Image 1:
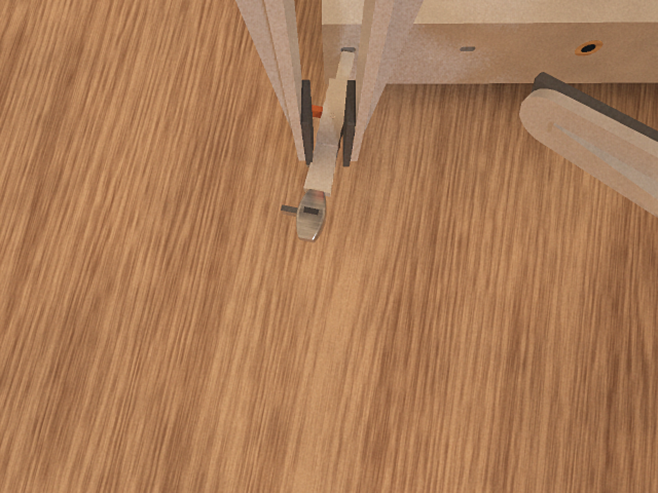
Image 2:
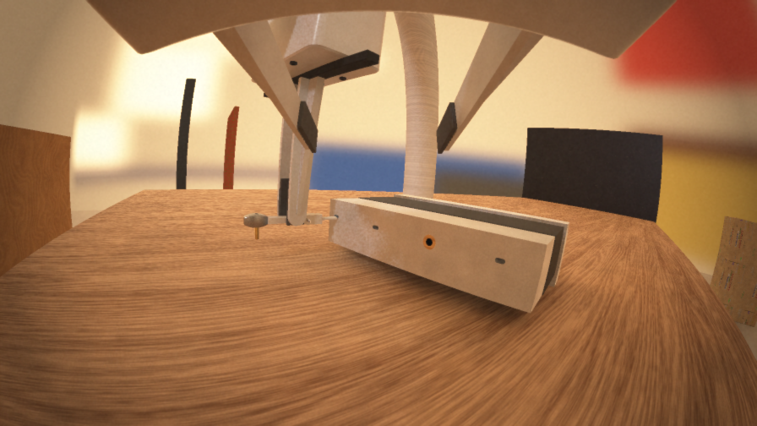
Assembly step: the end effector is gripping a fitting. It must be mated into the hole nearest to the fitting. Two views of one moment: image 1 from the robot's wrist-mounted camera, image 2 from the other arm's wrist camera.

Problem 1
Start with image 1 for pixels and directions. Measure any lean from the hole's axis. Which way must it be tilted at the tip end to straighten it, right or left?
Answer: left
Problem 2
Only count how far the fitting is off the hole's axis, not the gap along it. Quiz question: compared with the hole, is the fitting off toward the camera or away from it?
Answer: Away from it
